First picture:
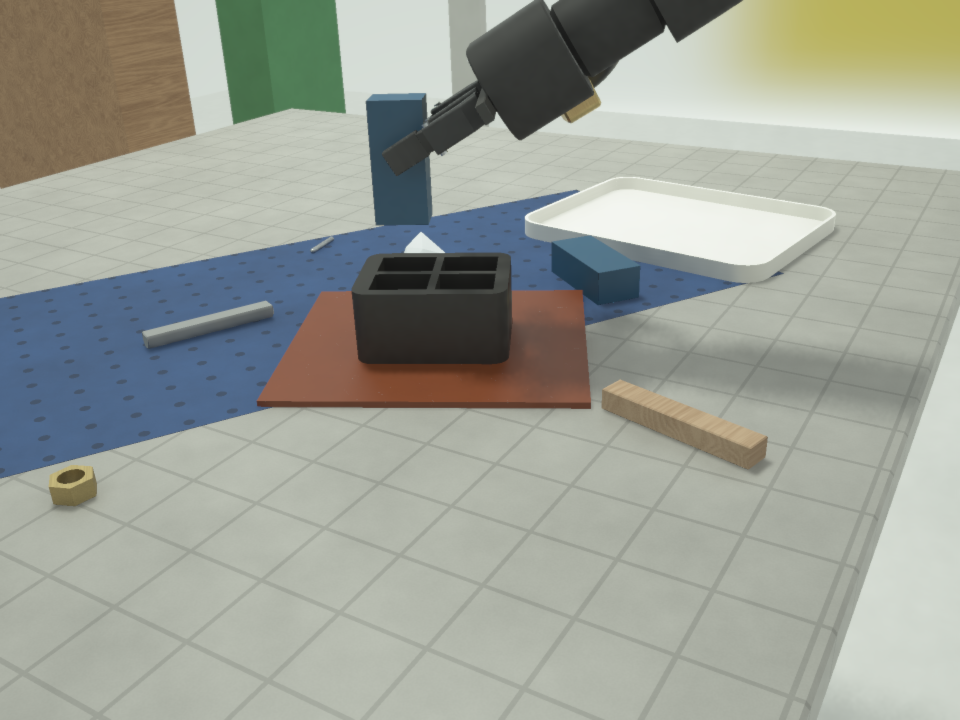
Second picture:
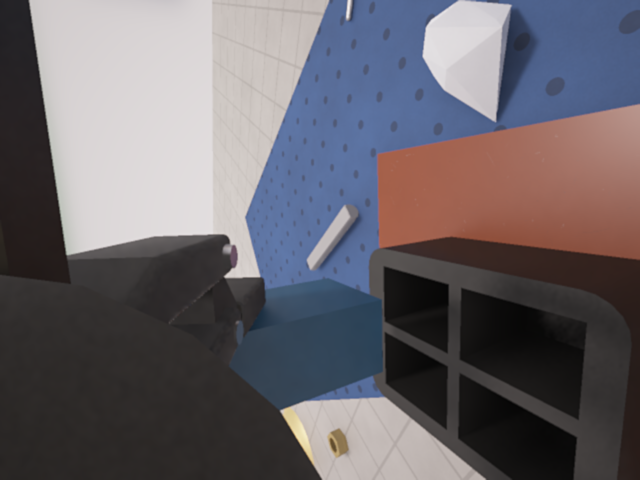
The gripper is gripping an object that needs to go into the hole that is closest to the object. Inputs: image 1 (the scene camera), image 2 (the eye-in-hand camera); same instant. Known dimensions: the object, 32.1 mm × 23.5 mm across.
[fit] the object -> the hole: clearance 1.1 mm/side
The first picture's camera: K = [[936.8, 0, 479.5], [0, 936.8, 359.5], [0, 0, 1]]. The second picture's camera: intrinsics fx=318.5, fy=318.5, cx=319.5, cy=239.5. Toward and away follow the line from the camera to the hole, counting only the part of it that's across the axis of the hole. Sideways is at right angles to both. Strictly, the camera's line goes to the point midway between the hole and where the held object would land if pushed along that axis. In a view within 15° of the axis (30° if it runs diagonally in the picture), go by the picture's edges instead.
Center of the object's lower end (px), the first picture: (404, 219)
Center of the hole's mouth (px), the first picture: (407, 264)
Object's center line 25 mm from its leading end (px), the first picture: (401, 179)
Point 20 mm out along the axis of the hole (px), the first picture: (405, 233)
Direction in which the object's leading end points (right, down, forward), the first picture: [0.03, 0.91, 0.42]
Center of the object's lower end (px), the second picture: (353, 319)
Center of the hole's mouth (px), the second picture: (412, 305)
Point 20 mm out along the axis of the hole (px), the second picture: (371, 317)
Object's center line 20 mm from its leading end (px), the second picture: (301, 333)
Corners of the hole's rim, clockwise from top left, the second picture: (383, 265), (449, 284), (448, 353), (384, 321)
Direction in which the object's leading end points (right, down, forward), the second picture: [0.87, -0.10, 0.48]
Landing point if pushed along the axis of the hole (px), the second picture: (412, 302)
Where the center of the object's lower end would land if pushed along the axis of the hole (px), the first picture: (407, 263)
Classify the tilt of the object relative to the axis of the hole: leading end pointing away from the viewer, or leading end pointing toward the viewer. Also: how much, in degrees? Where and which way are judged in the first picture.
1 degree toward
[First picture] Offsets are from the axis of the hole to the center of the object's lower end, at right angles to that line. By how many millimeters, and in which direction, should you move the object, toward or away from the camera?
1.1 mm toward the camera
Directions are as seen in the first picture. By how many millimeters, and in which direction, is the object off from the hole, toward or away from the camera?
1.1 mm away from the camera
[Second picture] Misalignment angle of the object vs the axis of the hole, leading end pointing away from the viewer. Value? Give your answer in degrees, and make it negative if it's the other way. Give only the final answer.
1
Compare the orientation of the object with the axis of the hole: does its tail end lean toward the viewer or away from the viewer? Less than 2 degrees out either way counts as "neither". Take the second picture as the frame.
neither
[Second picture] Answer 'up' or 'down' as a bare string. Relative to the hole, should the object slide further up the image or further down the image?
down
